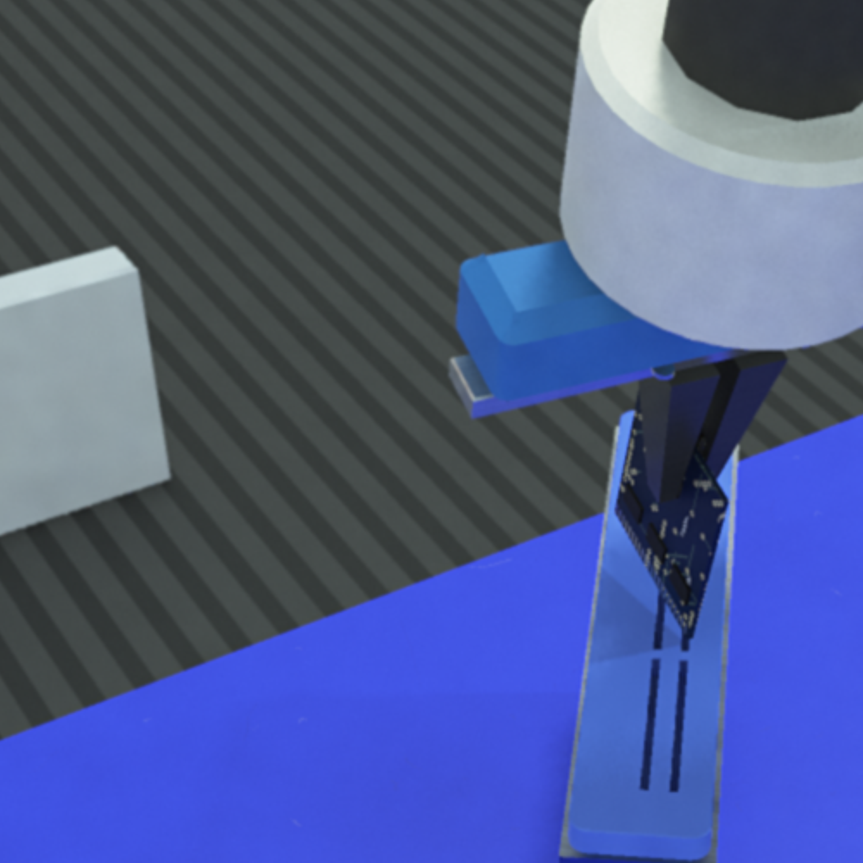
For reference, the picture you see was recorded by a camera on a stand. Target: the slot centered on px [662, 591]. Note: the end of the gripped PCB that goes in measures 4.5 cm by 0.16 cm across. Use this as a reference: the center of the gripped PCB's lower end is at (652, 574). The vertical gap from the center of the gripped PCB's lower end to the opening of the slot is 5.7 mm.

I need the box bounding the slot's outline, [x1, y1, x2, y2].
[652, 536, 671, 650]
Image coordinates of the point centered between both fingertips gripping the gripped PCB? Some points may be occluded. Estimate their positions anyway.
(678, 489)
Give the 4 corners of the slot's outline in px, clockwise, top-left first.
(663, 536), (671, 536), (661, 650), (652, 649)
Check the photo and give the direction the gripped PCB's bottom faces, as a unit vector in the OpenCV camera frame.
[-0.17, 0.63, 0.76]
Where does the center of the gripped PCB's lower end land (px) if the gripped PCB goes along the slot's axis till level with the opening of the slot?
(651, 591)
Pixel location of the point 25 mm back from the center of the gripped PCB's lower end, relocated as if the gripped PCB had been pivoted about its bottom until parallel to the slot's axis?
(655, 495)
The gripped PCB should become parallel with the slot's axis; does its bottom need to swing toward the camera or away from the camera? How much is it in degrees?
toward, 9.1°
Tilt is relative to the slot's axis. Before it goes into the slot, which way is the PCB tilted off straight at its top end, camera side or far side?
Camera side
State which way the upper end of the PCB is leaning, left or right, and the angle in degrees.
Right, 7.0 degrees
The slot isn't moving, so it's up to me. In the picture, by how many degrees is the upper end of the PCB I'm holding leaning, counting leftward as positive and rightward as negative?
-7.0°
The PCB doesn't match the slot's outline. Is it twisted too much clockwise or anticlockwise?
anticlockwise
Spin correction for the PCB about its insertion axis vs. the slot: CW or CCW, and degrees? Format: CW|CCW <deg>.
CW 29.3
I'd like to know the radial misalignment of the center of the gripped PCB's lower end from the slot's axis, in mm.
2.8 mm
